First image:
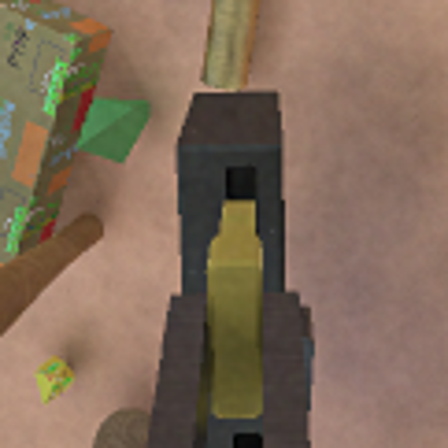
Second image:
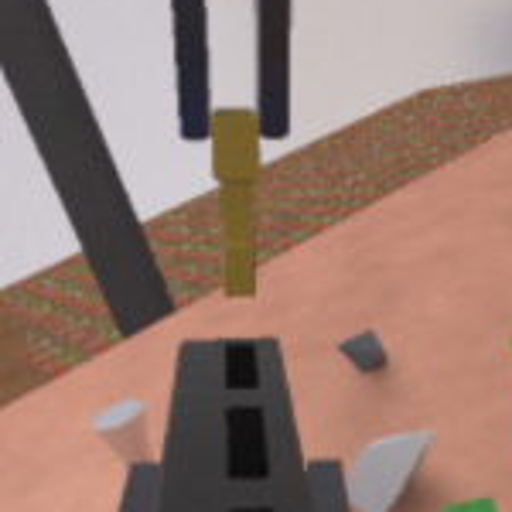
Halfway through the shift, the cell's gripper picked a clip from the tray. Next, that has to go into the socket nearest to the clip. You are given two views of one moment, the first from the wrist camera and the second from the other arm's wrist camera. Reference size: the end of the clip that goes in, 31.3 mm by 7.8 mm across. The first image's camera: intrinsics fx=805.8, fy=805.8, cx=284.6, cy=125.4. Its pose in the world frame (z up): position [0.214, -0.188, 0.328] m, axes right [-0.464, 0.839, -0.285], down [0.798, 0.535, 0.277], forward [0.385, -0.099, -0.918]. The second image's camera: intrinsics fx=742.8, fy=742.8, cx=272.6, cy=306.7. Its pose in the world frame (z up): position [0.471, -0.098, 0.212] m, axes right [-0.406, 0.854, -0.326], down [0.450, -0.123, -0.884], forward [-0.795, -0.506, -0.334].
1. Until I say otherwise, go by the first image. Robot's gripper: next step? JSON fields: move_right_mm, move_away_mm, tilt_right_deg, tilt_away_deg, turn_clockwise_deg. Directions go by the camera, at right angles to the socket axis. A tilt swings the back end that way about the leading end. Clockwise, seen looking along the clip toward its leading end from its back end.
{"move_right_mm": 0.0, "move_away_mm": 0.0, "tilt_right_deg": 0, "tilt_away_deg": 0, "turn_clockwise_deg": 0}
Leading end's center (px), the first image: [240, 255]
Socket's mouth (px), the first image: [242, 221]
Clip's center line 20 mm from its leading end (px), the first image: [238, 292]
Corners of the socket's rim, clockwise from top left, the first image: [225, 166], [257, 165], [259, 274], [228, 274]
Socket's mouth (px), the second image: [241, 364]
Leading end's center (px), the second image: [239, 281]
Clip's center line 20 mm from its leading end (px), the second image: [236, 202]
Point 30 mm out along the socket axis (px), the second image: [238, 253]
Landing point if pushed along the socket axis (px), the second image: [241, 364]
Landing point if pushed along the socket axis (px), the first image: [242, 221]
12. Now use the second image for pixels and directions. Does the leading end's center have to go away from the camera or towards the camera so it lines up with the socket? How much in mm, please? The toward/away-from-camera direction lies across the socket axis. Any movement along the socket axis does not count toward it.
0.0 mm
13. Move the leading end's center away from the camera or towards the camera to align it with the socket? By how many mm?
0.0 mm
